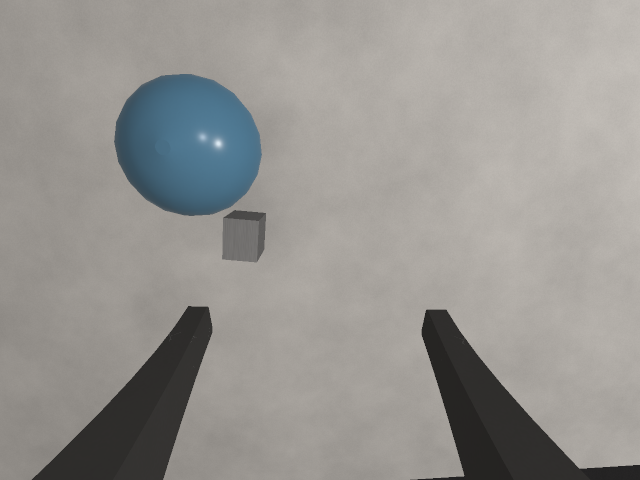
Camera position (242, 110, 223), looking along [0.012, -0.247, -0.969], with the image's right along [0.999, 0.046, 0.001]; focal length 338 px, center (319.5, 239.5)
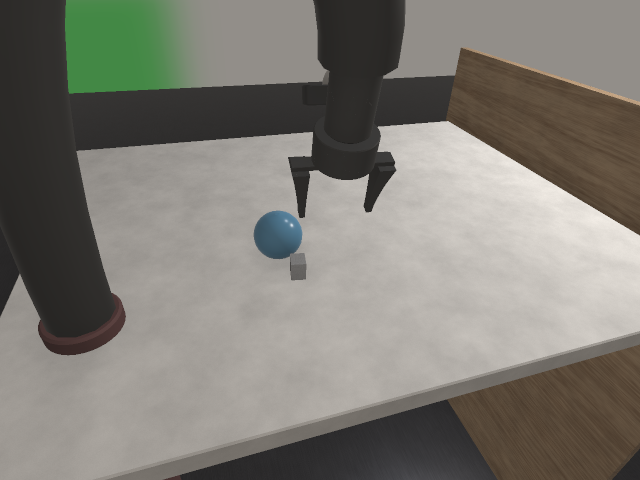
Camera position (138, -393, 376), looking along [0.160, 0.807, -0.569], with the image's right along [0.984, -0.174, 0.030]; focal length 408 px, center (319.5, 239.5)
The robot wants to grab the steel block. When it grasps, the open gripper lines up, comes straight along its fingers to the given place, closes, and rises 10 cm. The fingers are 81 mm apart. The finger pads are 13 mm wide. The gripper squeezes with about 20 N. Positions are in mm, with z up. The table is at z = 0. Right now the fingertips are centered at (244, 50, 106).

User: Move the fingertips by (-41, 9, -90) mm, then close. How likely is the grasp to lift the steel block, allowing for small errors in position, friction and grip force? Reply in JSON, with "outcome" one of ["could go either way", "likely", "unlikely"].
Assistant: {"outcome": "likely"}
